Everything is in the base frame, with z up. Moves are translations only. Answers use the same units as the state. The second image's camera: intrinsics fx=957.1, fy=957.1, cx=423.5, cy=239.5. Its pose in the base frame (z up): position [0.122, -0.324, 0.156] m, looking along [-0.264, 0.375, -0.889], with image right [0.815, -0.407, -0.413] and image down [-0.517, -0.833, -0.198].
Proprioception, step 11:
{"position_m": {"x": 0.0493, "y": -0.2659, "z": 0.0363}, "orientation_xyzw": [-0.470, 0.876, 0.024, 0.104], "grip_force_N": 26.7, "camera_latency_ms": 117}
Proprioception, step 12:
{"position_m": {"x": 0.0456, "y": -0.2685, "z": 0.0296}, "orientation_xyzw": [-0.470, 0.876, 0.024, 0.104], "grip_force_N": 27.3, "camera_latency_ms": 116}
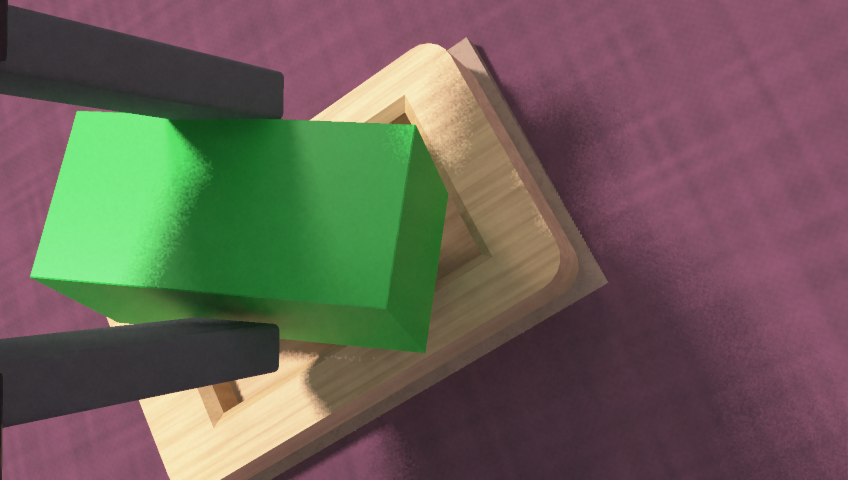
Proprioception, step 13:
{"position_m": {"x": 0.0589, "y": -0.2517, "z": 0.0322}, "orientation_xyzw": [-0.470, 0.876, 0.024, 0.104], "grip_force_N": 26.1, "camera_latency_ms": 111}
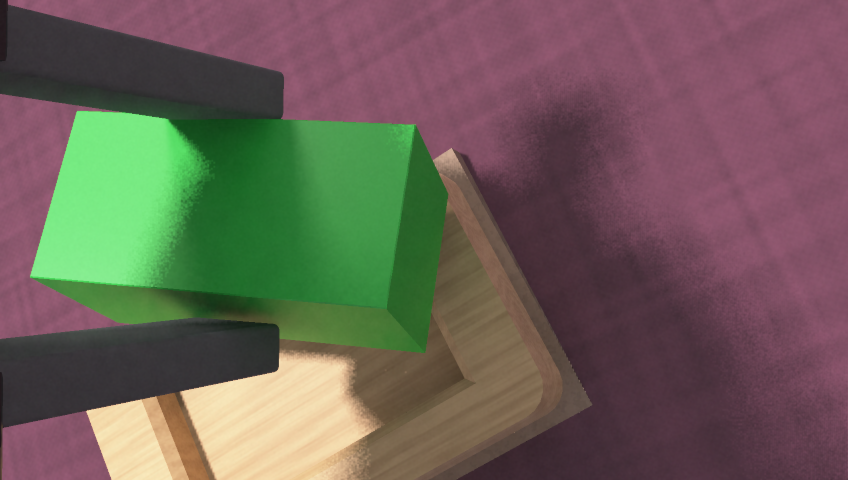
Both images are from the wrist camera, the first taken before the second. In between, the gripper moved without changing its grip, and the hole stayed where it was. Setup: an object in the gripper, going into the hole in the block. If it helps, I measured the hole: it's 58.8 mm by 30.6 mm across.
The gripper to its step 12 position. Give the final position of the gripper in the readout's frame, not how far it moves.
{"x": 0.0456, "y": -0.2685, "z": 0.0296}
